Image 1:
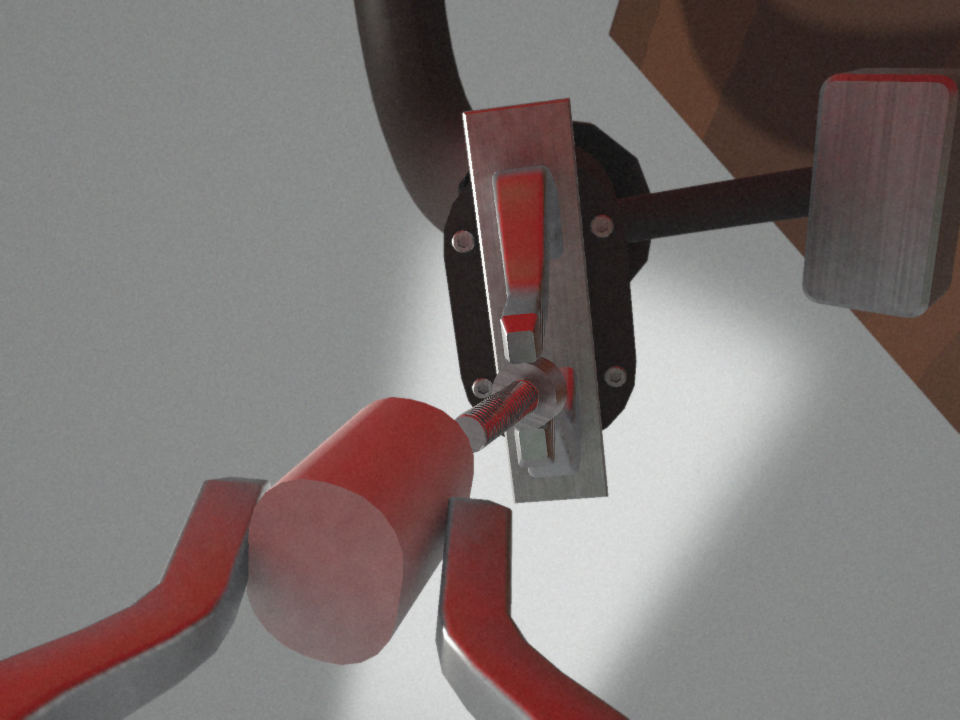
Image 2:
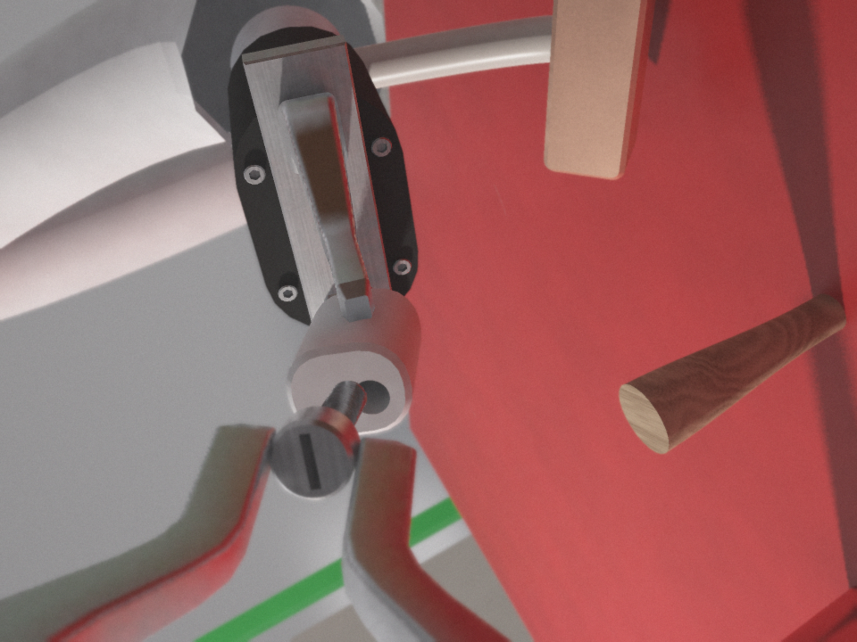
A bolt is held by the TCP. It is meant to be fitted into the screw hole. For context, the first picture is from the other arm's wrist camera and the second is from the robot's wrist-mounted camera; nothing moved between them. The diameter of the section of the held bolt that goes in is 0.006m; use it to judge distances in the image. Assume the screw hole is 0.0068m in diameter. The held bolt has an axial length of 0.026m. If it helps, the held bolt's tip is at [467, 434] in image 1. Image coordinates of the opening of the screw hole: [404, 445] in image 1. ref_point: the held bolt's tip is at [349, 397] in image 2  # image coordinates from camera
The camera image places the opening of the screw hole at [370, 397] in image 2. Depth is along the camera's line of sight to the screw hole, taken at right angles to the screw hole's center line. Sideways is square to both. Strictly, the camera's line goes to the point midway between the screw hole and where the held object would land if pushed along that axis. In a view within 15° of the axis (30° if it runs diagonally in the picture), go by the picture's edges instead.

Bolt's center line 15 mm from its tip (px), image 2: [329, 430]
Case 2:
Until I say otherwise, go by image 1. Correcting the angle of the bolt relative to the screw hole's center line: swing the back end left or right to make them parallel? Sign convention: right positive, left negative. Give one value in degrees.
-9
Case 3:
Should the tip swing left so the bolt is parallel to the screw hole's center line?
No
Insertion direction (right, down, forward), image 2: [0.06, -0.39, 0.92]
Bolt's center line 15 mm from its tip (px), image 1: [509, 405]
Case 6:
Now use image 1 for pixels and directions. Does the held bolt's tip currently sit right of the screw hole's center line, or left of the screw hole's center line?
Right
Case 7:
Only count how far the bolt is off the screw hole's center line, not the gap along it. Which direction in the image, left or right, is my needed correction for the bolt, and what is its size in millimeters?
Left, 6 mm
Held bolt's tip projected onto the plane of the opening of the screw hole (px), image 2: [358, 368]
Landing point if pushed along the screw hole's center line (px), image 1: [444, 463]
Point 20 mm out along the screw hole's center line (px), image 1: [450, 396]
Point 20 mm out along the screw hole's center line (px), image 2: [355, 459]
